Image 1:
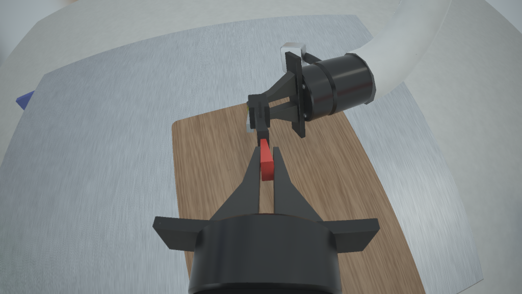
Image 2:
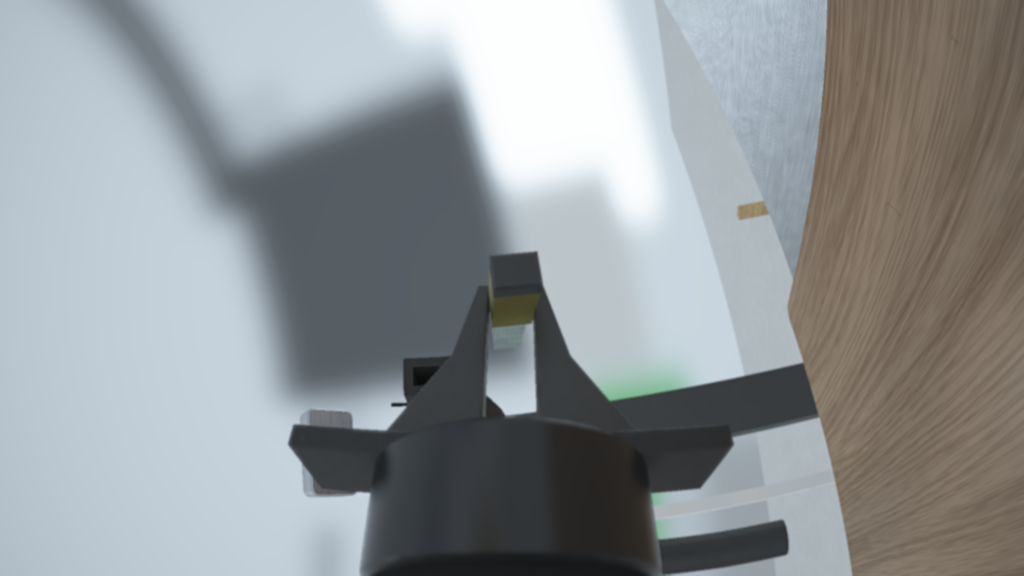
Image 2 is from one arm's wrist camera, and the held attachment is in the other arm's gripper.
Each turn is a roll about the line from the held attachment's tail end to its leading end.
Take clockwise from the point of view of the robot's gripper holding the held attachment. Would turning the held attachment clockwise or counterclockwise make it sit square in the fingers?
Clockwise

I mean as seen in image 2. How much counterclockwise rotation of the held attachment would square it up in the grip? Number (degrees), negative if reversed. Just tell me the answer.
2

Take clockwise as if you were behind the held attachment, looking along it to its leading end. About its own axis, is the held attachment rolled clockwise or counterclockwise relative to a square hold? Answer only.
Counterclockwise
